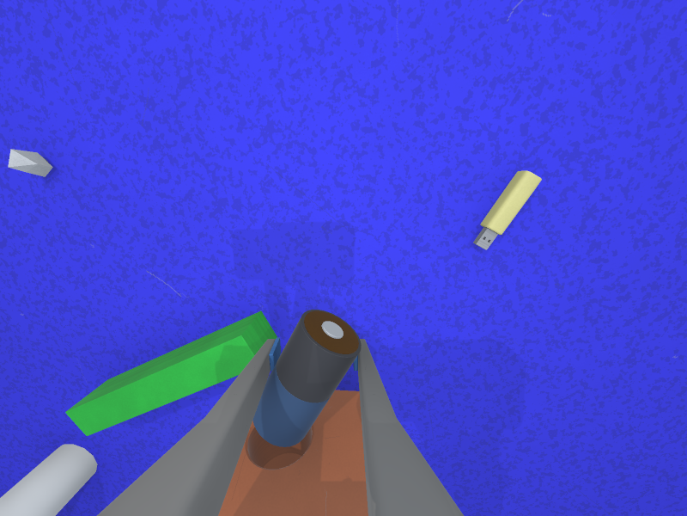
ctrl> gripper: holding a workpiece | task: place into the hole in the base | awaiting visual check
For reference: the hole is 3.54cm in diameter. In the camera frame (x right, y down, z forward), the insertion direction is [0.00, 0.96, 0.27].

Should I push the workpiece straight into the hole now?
Not yet. Tilt the workpiece's rear end 26.0° left and 10.7° to the far side, pivoting on its tip. Shift the workpiece 1.3 mm left. Then guide it straight in.
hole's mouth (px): (280, 434)
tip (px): (281, 415)
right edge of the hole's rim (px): (311, 426)
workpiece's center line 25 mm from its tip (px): (300, 383)
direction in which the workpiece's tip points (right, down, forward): [-0.47, 0.84, 0.27]
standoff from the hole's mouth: 13.5 mm
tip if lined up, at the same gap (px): (278, 415)
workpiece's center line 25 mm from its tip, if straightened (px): (278, 377)
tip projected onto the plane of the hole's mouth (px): (283, 435)
